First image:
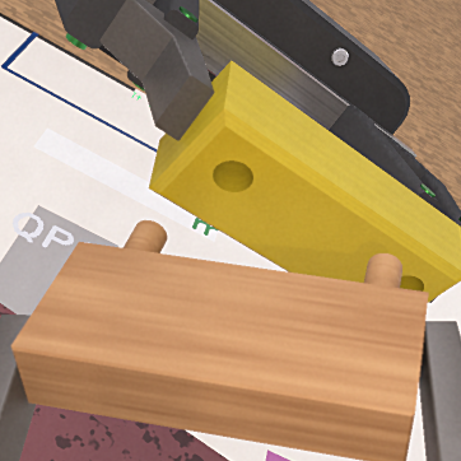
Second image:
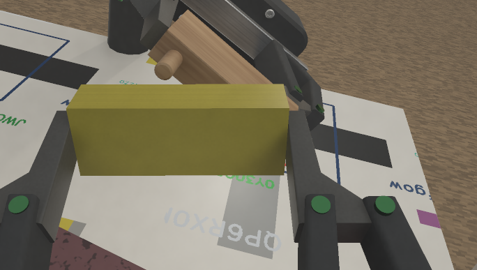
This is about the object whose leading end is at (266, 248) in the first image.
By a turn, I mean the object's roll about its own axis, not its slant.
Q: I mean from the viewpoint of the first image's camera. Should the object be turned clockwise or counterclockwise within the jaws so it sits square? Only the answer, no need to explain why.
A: counterclockwise
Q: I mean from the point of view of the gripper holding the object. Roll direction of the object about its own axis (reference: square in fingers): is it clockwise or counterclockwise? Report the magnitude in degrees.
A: 2° clockwise
